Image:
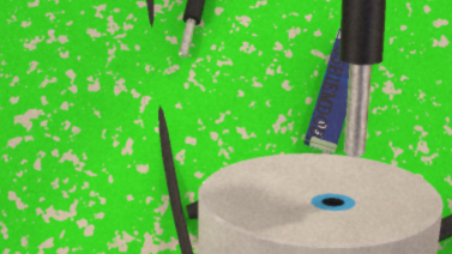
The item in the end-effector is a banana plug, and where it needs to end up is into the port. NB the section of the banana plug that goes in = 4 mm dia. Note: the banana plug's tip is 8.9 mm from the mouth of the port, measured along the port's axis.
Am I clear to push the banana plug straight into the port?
Not yet. Swing the banana plug's tail end 3° away from the camera, pivoting on its leading end. Shift the banana plug 3.3 mm left and 1.9 mm towards the camera. Then slide it straight in.
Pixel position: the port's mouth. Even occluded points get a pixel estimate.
(333, 202)
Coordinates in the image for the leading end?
(354, 154)
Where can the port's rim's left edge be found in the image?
(321, 201)
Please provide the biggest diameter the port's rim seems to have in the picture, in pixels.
23 px
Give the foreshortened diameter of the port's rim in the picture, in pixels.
9 px
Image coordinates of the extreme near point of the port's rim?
(332, 206)
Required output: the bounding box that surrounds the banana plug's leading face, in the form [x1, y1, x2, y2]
[346, 151, 361, 157]
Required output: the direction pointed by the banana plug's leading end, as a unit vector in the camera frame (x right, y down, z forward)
[0.00, 0.97, 0.26]
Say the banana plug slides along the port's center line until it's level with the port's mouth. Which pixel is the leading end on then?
(350, 199)
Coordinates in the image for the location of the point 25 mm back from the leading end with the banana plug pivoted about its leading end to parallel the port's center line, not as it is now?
(361, 19)
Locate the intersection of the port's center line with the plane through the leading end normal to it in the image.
(336, 156)
